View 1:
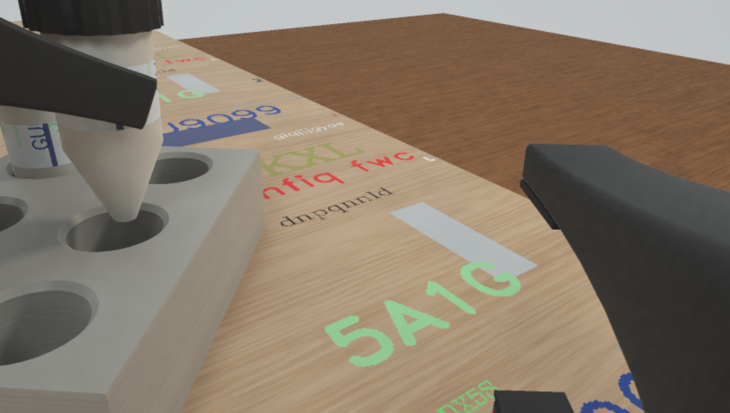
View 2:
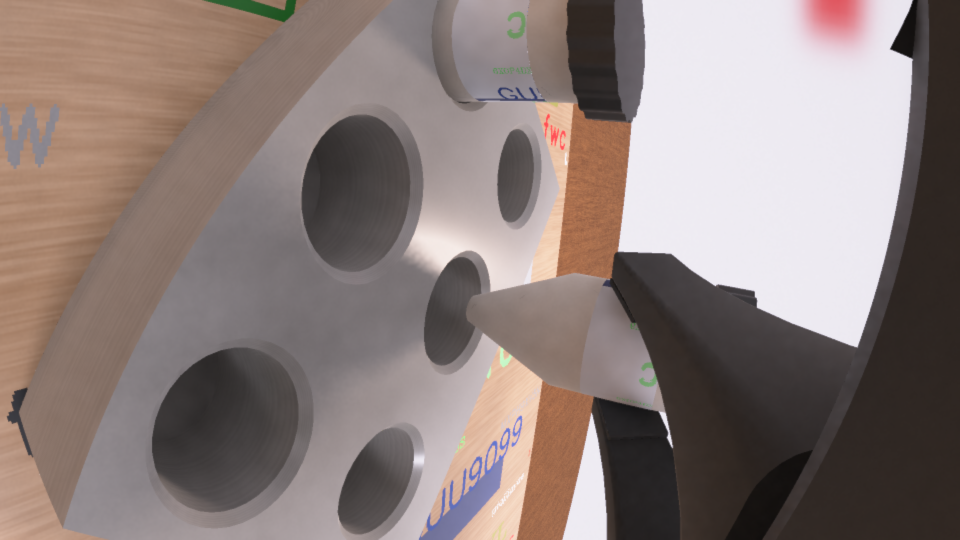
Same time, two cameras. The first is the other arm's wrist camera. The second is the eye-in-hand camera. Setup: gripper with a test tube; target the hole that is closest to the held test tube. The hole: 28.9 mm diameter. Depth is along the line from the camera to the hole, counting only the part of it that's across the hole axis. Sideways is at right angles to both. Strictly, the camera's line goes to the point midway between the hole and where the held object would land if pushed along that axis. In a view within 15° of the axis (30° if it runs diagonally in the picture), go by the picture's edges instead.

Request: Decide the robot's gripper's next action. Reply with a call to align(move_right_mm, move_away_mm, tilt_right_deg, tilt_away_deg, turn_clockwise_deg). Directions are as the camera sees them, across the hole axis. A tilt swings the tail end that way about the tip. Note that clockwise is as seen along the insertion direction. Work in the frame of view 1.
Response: align(-3.4, -1.5, -2, 0, 0)
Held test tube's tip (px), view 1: [125, 217]
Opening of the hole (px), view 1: [114, 224]
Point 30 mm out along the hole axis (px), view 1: [96, 134]
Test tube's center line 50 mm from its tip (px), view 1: [101, 59]
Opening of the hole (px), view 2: [460, 313]
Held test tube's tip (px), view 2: [472, 308]
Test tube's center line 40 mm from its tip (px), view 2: [623, 342]
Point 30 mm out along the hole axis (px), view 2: [572, 340]
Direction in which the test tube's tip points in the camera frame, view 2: [-0.90, -0.17, 0.40]
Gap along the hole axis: 1.3 mm
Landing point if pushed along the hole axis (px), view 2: [468, 307]
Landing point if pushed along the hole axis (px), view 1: [126, 220]
